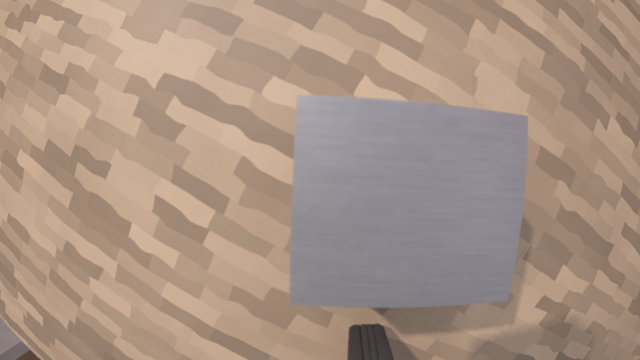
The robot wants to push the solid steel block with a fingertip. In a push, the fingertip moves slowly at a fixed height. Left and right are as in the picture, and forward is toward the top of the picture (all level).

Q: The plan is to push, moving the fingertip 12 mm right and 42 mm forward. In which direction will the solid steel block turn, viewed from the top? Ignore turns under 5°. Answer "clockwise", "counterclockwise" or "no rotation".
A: counterclockwise

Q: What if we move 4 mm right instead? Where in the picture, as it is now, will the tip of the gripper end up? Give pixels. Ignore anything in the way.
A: (374, 327)
